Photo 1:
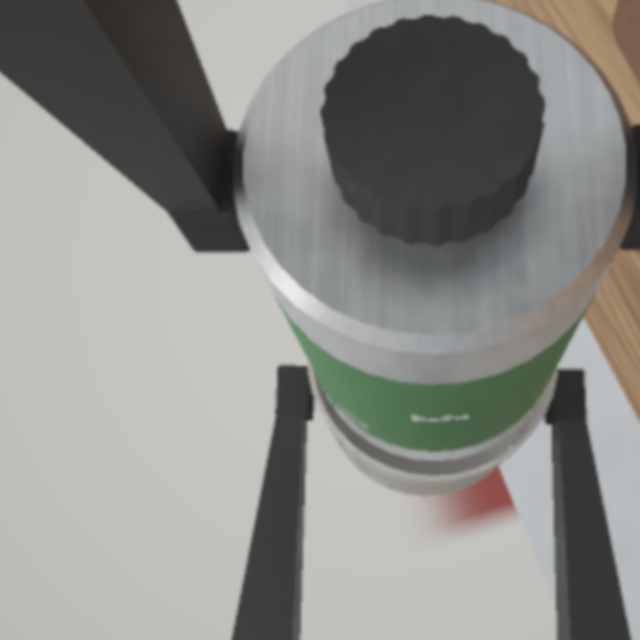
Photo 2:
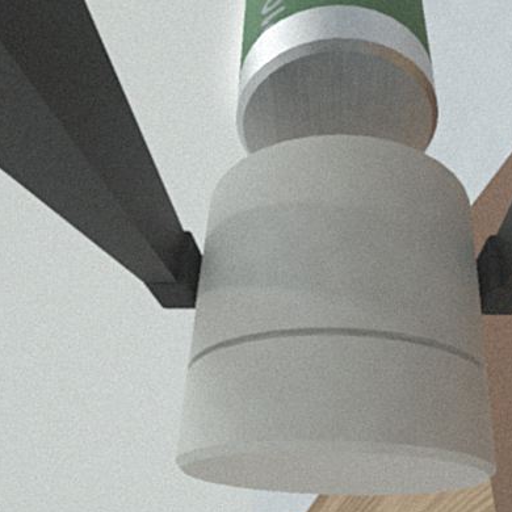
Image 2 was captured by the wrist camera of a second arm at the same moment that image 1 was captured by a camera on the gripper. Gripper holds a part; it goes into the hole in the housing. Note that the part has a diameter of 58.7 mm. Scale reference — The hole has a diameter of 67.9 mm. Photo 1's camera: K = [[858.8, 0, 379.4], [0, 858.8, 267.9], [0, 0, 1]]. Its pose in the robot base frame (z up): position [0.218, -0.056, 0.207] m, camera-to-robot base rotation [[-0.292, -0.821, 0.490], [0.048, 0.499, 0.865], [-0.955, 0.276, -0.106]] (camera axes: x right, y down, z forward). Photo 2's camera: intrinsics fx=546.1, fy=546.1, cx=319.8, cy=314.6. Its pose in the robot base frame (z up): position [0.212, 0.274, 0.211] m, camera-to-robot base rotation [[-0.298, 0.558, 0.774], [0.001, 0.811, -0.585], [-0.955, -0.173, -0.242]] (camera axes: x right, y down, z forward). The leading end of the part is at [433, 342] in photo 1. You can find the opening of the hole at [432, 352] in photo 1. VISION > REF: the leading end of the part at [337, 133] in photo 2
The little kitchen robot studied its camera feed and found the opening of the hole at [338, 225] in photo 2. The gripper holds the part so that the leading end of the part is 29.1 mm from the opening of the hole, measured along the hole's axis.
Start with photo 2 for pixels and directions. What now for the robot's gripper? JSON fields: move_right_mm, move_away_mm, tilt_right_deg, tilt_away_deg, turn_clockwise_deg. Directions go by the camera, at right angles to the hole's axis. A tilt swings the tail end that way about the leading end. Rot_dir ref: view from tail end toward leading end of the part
{"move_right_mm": 1.0, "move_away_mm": 4.0, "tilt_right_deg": 2, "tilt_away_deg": -3, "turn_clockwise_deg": 0}
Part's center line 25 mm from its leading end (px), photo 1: [432, 310]
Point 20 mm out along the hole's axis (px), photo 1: [435, 335]
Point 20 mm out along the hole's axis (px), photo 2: [339, 167]
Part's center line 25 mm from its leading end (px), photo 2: [335, 74]
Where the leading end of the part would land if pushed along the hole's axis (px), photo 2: [335, 217]
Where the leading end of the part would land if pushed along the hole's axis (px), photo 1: [428, 366]
